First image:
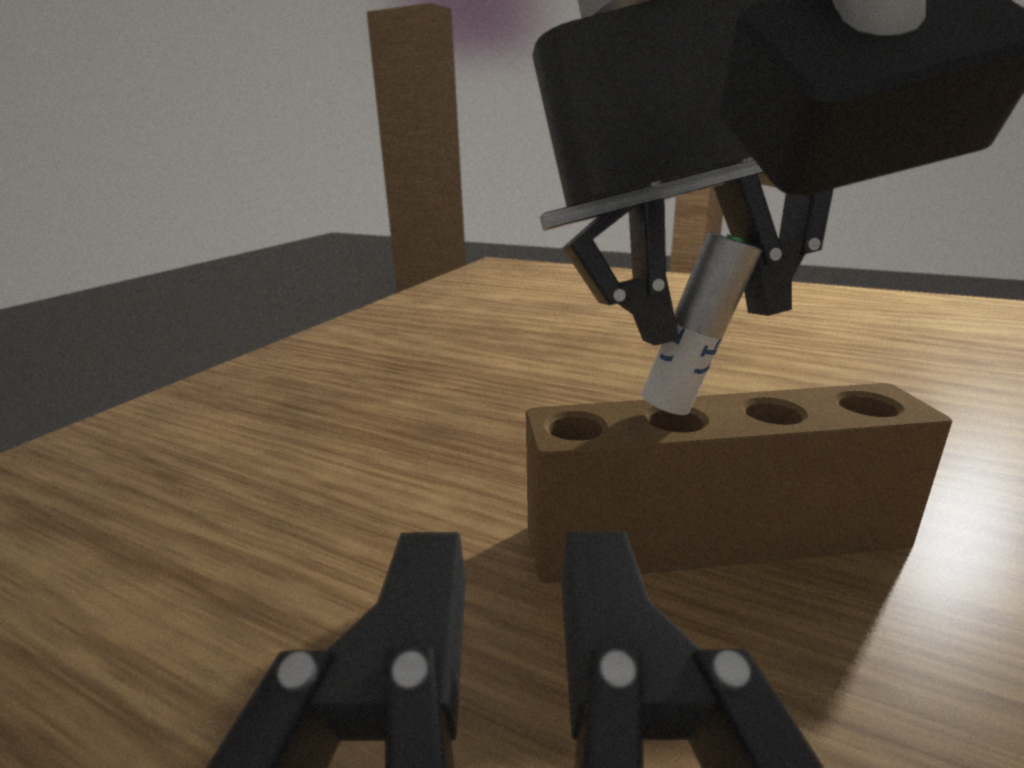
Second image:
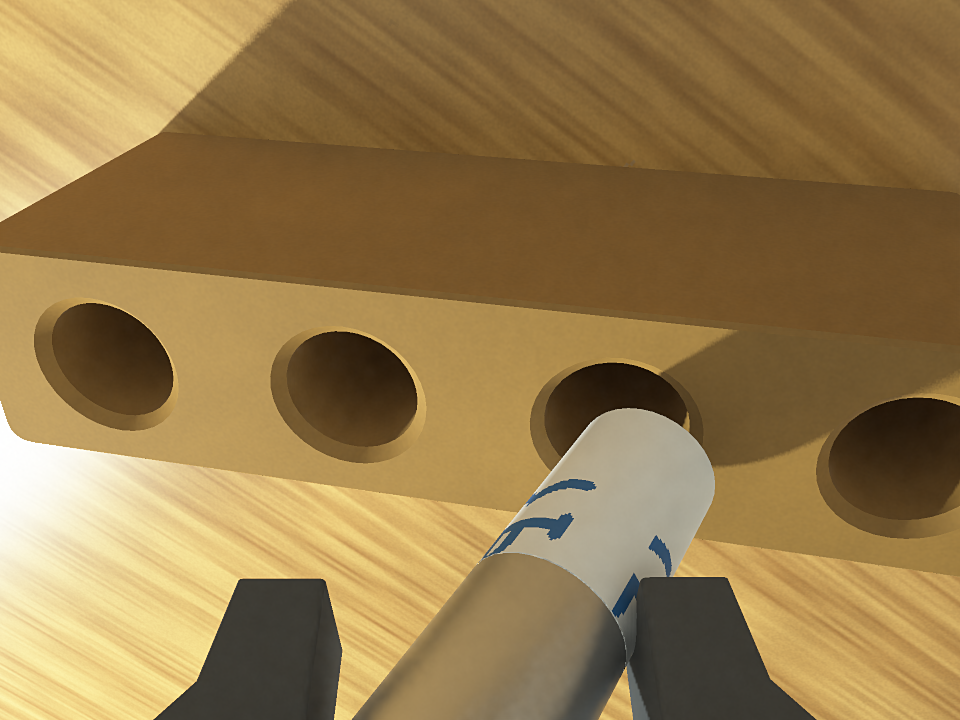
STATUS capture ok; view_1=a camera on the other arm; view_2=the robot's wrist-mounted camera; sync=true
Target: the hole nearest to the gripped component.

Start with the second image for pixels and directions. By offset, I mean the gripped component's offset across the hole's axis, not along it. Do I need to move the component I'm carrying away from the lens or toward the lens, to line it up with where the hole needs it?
I need to move it toward the lens.
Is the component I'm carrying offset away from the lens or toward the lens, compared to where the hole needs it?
It's offset away from the lens.
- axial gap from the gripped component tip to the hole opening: 6.4 mm
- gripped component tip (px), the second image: [645, 469]
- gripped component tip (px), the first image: [664, 403]
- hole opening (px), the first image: [676, 417]
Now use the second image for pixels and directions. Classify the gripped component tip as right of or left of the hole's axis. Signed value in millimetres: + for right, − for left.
5.0
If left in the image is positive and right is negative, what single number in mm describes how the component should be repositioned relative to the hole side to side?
+5.0 mm
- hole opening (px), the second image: [614, 431]
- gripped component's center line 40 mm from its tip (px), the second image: [519, 659]
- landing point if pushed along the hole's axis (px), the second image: [647, 443]
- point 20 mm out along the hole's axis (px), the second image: [604, 517]
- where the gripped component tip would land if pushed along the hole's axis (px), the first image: [663, 416]
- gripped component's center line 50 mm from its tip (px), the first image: [713, 290]
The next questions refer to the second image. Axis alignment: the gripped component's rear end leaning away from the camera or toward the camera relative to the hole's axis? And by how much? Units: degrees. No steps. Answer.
toward, 1°
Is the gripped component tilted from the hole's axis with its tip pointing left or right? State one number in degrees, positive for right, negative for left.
18
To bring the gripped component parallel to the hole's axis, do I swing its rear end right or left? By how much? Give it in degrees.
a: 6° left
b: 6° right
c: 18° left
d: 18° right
d
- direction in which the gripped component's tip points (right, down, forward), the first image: [-0.29, 0.89, 0.36]
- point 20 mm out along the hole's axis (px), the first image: [680, 373]
